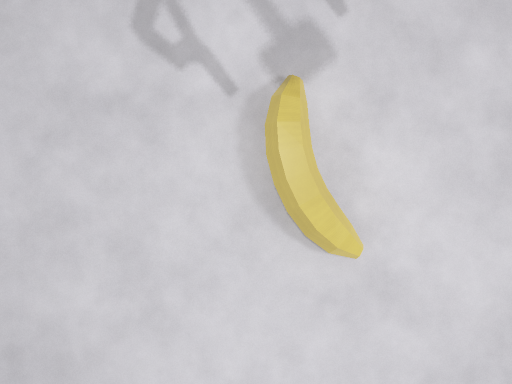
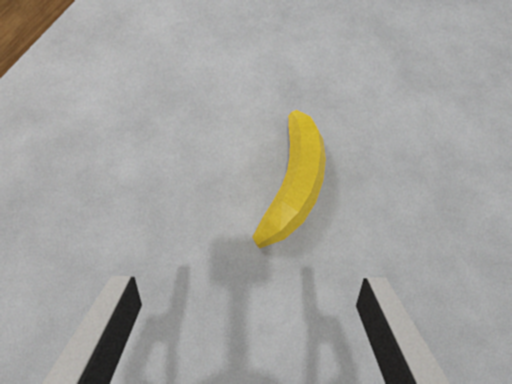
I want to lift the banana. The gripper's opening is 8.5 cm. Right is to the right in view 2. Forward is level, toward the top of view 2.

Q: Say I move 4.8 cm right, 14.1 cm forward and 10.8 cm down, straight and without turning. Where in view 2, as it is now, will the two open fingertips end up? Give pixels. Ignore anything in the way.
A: (257, 132) and (348, 133)

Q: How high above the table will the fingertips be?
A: 1.4 cm

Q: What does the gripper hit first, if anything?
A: Nothing

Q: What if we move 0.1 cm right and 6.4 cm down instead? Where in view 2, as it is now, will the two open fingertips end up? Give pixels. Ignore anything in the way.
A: (180, 293) and (322, 294)

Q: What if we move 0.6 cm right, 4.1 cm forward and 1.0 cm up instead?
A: (161, 181) and (369, 184)

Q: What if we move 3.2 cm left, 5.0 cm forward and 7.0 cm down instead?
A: (140, 215) and (265, 216)

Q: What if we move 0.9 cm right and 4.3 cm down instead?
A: (186, 292) and (346, 293)

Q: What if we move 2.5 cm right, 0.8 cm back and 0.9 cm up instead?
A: (197, 314) and (440, 315)

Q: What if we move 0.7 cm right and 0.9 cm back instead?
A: (155, 317) and (381, 317)

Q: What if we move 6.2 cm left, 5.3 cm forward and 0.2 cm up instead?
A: (12, 163) and (206, 165)
